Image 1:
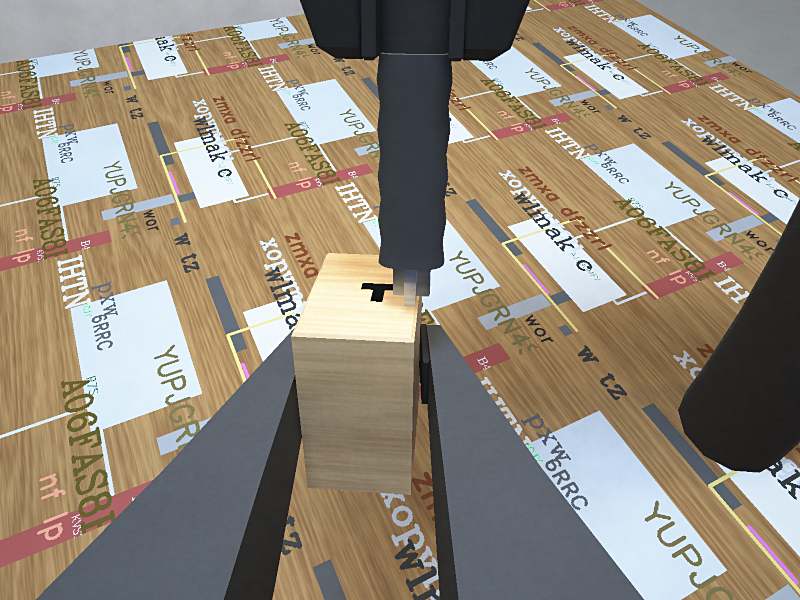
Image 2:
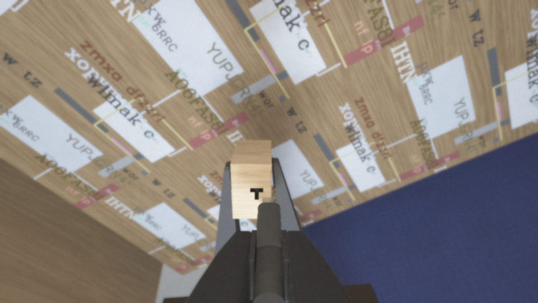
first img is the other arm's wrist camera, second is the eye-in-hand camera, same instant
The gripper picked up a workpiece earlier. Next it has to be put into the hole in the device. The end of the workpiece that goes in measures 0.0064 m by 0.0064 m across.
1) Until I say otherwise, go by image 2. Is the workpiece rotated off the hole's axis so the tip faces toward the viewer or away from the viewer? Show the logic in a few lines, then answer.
Tip at (268, 202)
50 mm back along its center line: (268, 268)
If it were straight, that would be at (269, 274)
The difference has a component of 6.1 px toward the viewer
At about 2.27 px/mm, that's 6.1 / 2.27 = 2.7 mm
Its rear end leans asin(2.7 / 50) = 3° that way, so its tip points away from the viewer
=> away

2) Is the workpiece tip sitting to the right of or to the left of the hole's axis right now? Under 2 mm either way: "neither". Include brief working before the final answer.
Tip at (268, 202), hole at (256, 194)
Gap along the axis ≈ 1.5 mm
Pushed straight in, it lands at (268, 201)
Its miss has a component of 12.6 px to the right
Scale that way ≈ 2.01 px/mm
Offset = 12.6 / 2.01 = 6.3 mm
=> right

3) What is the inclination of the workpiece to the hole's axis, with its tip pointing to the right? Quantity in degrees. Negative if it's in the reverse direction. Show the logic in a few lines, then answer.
Tip at (268, 202)
50 mm back along its center line: (268, 268)
If it were straight, that would be at (269, 274)
The difference has a component of 0.5 px to the left
At about 2.83 px/mm, that's 0.5 / 2.83 = 0.2 mm
Its rear end leans asin(0.2 / 50) = 0° that way
=> 0

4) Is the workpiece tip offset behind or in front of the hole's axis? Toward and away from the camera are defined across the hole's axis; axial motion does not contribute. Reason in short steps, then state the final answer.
Image 2: tip at (268, 202), hole at (256, 194)
Image 1: tip at (410, 298), hole at (378, 292)
Let g be the gap along the axis, d the offset away from image 2's camera, and s the offset to the right in image 2
s ≈ 6.2 mm
In image 2 it looks 4.0 mm out along the axis: 0.48 g + 0.88 d - 0.03 s = 4.0
In image 1 it looks -1.1 mm out along the axis: 0.87 g - 0.49 d - 0.08 s = -1.1
Solving: g = 1.5 mm, d = 3.9 mm
=> behind

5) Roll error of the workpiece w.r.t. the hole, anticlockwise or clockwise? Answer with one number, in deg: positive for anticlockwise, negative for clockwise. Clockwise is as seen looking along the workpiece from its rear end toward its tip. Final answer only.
0
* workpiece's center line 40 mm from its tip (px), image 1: (415, 44)
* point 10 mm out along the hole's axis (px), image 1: (377, 241)
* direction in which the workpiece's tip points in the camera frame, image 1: [-0.01, 0.89, 0.46]
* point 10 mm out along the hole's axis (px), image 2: (255, 204)
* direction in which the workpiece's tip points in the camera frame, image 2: [0.00, -0.31, 0.95]
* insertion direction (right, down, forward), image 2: [0.00, -0.36, 0.93]
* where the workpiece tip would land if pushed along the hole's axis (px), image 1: (410, 305)
